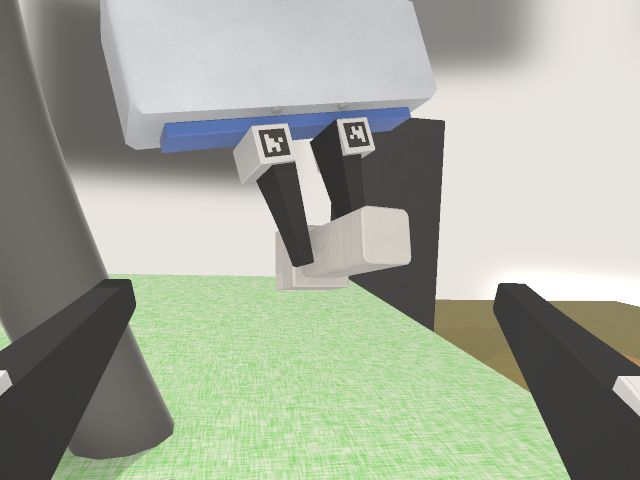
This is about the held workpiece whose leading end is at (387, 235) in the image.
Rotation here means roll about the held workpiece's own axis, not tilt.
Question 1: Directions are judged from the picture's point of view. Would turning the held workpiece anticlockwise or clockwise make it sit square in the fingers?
anticlockwise
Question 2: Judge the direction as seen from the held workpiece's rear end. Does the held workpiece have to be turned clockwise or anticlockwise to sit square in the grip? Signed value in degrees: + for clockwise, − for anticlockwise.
+15
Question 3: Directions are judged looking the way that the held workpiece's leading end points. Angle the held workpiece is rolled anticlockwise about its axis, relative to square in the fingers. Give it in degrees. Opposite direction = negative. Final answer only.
+15
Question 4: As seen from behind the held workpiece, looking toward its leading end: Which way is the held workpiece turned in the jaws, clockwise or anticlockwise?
anticlockwise
